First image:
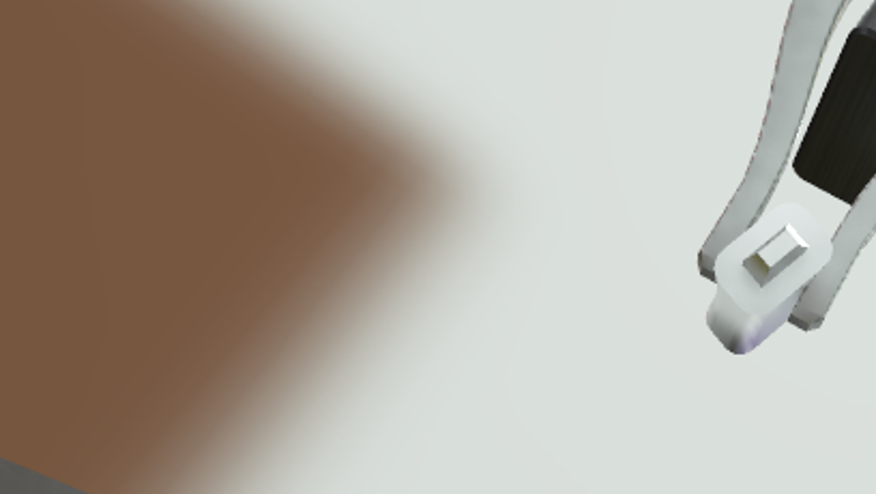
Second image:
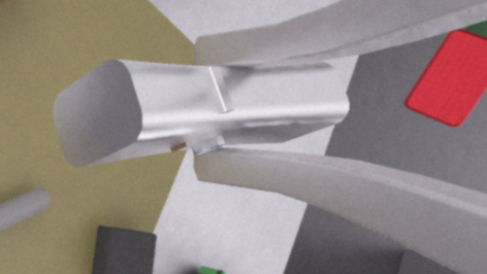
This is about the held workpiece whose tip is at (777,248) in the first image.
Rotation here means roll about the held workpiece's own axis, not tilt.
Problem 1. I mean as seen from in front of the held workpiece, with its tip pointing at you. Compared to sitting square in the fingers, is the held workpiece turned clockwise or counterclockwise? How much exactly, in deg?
Clockwise, 21.0°

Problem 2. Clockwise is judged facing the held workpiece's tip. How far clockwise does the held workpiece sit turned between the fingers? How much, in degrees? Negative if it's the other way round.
21.0

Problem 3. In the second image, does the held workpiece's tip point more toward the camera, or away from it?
Away

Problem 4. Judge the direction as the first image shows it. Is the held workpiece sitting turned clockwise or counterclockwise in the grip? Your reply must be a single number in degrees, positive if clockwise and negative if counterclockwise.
21.0

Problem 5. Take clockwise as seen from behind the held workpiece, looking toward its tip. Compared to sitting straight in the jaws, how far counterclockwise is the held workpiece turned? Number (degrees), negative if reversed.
21.0
